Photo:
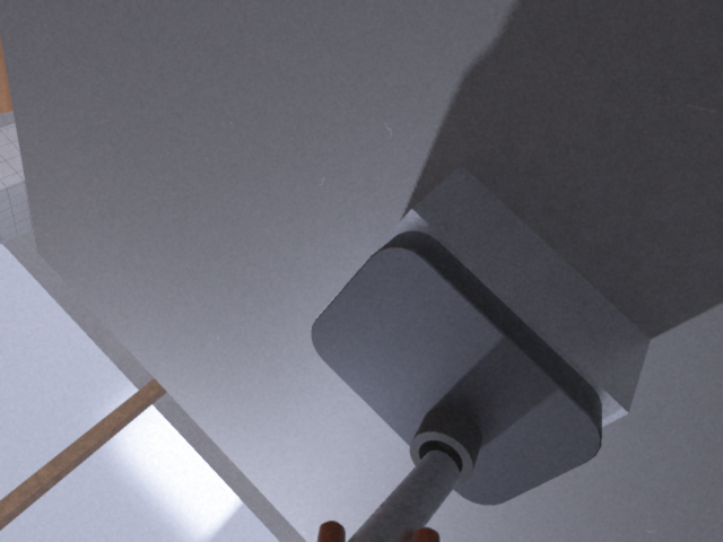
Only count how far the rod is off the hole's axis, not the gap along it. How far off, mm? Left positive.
-1.6 mm
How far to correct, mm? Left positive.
1.6 mm
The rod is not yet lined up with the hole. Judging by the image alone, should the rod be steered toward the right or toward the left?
Toward the left
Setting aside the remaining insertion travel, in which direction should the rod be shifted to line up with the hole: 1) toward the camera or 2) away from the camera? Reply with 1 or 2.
2
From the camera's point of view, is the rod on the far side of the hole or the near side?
The near side
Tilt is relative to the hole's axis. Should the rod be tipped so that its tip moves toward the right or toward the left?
Its tip should move toward the left.
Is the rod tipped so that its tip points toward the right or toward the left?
Its tip points toward the right.
